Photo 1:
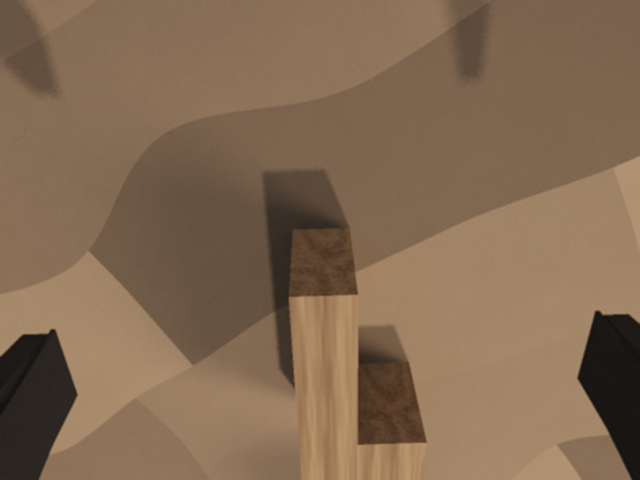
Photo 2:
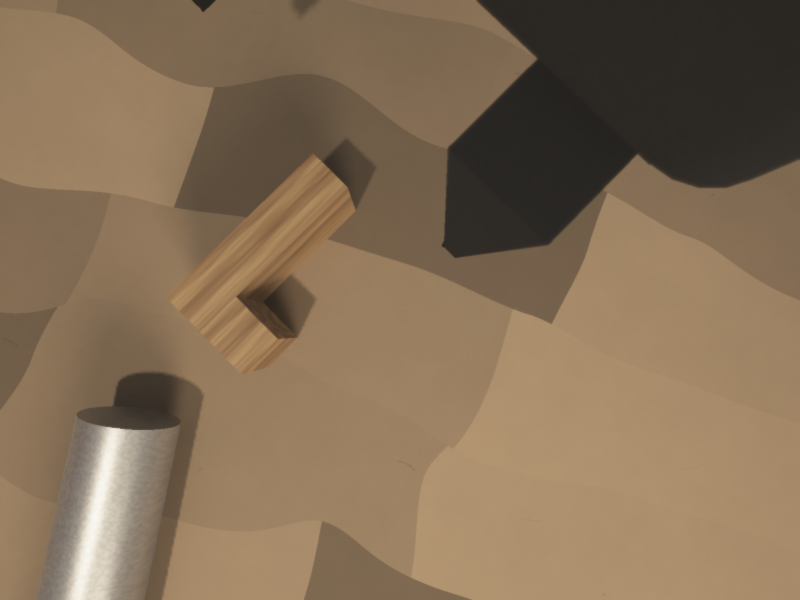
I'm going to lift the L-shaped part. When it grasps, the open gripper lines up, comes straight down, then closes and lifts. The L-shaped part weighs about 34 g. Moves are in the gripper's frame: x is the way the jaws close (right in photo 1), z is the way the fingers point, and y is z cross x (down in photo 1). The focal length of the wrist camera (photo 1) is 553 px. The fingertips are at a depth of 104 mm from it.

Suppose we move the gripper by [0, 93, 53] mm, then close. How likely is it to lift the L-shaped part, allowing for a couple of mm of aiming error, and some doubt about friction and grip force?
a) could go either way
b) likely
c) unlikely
c
